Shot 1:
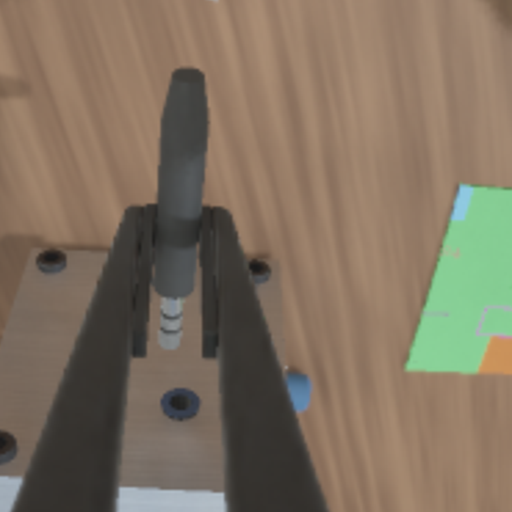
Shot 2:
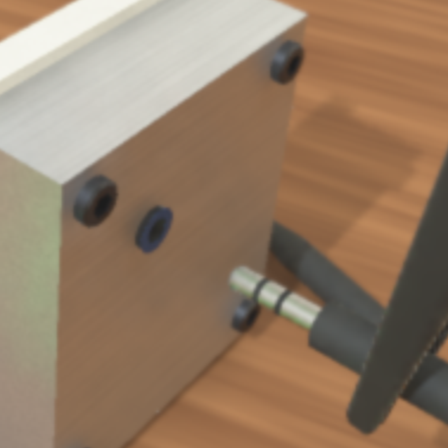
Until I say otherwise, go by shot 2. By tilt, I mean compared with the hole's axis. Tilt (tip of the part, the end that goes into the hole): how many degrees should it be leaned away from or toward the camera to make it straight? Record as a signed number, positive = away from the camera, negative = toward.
-5°
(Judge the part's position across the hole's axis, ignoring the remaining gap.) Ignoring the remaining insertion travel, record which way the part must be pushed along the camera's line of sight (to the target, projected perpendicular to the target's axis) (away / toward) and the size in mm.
Toward, 3 mm
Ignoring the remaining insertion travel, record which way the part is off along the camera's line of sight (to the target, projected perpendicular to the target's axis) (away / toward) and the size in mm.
Away, 3 mm
